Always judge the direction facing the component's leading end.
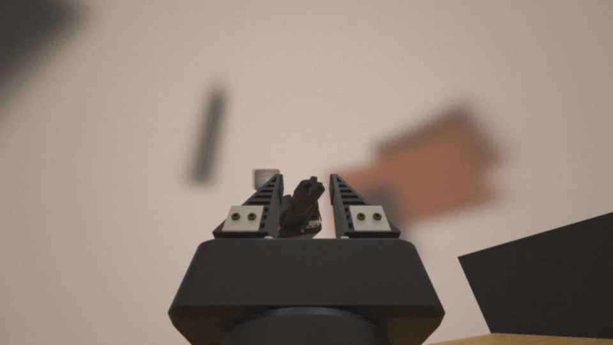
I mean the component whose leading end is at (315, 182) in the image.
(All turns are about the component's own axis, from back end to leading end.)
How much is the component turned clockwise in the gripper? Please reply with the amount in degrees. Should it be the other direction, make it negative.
+17
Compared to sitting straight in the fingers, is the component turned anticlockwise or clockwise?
clockwise
